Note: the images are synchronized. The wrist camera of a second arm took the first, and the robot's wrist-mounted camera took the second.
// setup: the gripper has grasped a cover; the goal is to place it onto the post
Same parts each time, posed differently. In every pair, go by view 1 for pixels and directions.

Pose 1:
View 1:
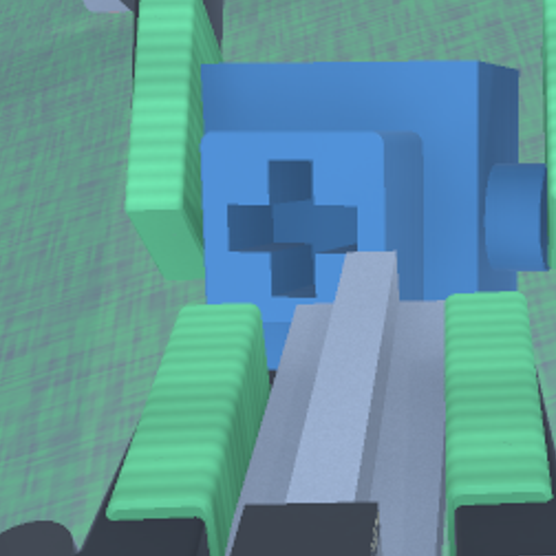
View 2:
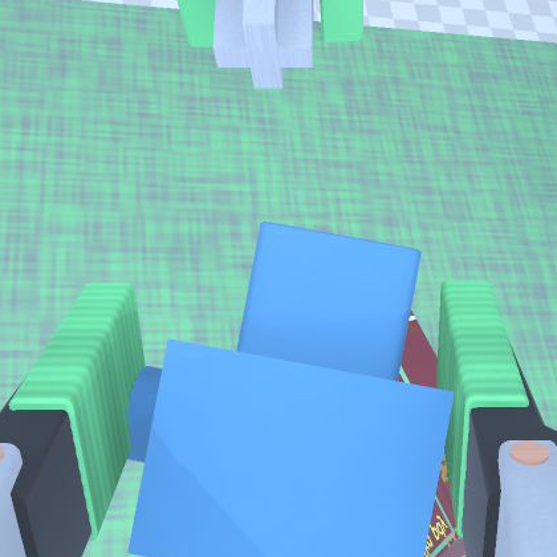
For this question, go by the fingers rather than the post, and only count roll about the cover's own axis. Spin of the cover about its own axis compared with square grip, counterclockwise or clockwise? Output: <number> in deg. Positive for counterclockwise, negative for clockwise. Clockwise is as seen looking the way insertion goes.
2
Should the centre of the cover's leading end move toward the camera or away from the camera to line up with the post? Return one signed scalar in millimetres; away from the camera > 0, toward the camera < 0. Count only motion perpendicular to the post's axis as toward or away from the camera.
-7.3
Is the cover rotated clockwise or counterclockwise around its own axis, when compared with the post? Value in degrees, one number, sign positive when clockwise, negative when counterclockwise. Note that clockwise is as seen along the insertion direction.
0
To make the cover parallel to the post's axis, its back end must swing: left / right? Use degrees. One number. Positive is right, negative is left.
-16
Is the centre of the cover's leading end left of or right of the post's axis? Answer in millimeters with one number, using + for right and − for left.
-13.3

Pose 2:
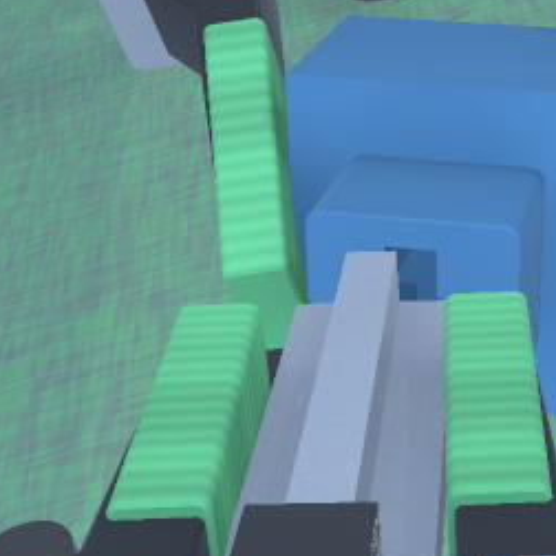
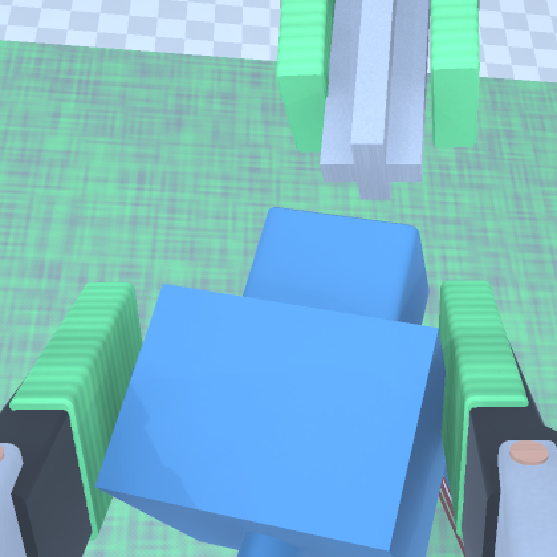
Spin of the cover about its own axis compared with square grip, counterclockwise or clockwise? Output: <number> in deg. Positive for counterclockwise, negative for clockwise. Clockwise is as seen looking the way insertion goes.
9
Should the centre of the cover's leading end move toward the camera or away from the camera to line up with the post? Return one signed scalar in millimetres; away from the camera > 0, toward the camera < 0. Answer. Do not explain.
-4.9
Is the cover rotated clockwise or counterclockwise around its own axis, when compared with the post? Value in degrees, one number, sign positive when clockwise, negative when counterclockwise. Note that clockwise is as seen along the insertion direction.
-3
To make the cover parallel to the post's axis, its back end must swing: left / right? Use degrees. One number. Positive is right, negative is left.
-9
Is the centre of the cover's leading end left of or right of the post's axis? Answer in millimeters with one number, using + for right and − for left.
4.0

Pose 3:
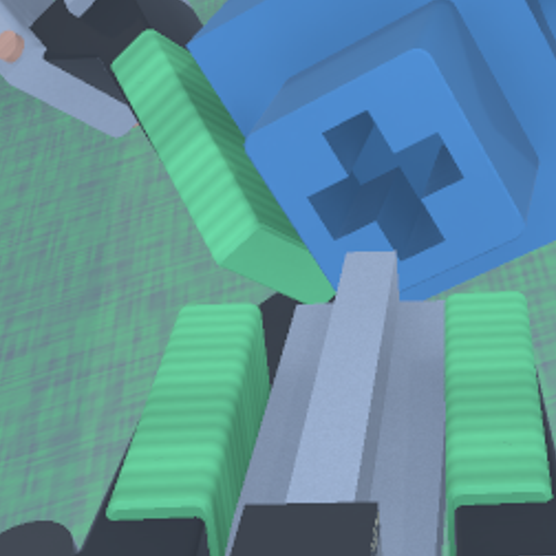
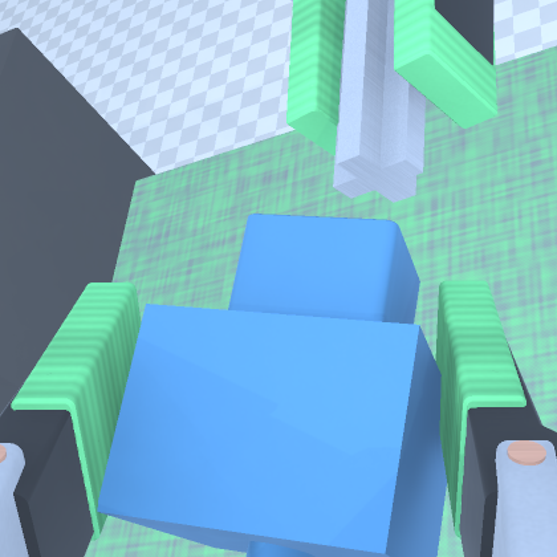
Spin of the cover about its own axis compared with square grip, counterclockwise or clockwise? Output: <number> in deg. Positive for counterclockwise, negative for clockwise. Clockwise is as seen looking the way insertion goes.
13
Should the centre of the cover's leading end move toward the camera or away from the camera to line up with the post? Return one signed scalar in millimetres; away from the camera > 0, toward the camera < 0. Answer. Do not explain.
9.5
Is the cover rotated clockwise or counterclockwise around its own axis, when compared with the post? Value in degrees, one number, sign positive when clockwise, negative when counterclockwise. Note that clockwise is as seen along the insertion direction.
27
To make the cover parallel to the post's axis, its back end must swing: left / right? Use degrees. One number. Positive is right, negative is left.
-5
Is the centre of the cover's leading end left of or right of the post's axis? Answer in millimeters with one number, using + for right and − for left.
-2.1

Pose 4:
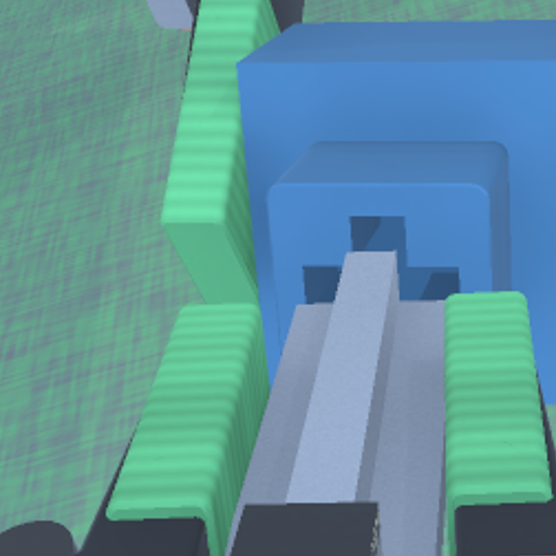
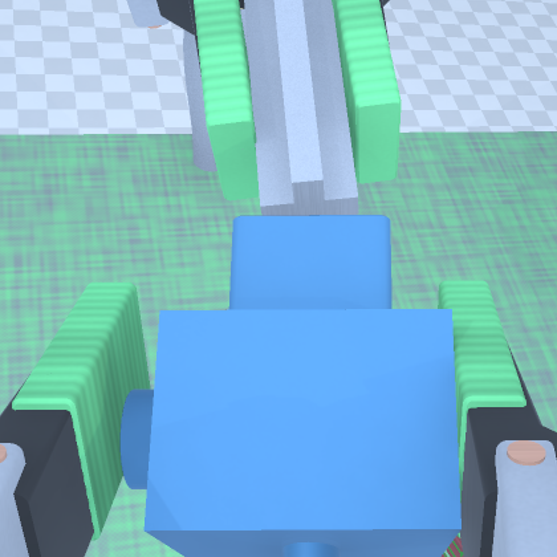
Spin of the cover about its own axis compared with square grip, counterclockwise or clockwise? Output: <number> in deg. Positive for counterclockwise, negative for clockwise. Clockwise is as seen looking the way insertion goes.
0
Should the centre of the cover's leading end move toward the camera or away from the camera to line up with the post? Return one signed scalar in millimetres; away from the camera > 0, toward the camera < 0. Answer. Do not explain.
0.1
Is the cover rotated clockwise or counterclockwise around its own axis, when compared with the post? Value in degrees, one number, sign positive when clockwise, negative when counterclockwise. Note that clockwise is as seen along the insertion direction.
0
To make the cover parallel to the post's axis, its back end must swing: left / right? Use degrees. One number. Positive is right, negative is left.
-7
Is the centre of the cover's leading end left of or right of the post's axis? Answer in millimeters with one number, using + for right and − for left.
-0.1

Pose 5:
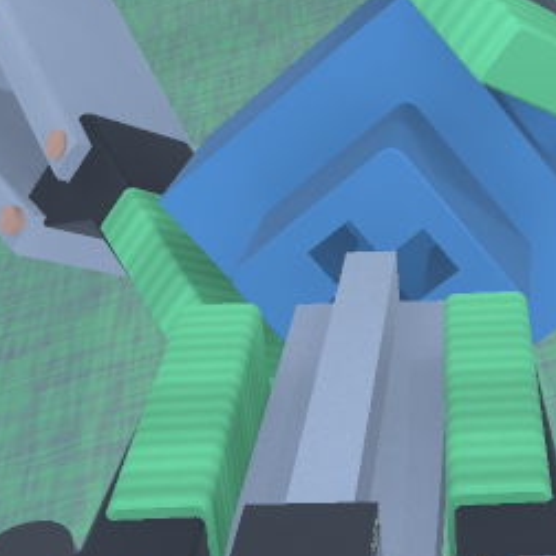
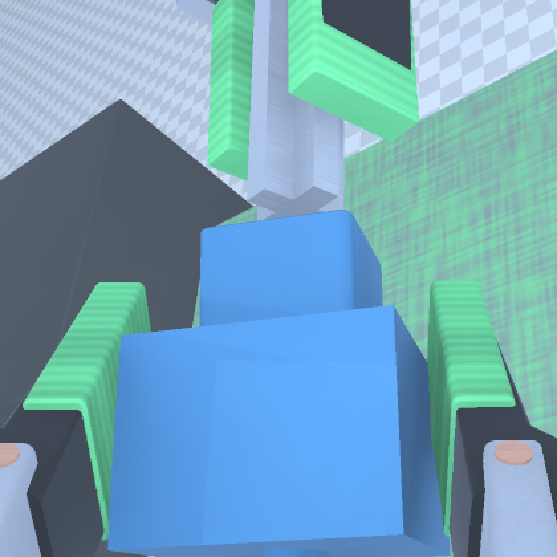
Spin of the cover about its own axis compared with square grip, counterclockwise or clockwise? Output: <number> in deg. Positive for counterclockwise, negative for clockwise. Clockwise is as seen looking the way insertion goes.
13
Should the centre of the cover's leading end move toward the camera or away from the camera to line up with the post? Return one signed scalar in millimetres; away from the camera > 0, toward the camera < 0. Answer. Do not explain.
0.0
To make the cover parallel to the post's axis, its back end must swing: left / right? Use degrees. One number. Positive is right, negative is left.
-2
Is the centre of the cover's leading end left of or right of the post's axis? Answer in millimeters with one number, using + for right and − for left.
-0.1
